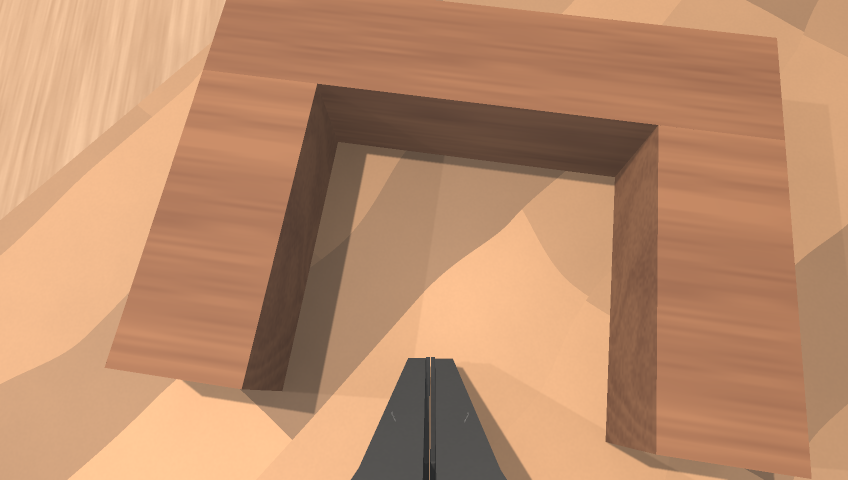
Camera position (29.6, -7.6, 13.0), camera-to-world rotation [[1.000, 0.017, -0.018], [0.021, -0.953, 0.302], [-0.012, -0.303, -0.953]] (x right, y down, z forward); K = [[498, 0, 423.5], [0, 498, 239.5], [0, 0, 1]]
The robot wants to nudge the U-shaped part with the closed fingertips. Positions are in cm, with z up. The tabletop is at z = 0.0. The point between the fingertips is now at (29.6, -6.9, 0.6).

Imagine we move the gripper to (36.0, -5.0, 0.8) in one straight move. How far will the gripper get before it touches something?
About 3.3 cm

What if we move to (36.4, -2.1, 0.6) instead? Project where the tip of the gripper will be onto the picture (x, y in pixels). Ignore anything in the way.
(691, 190)
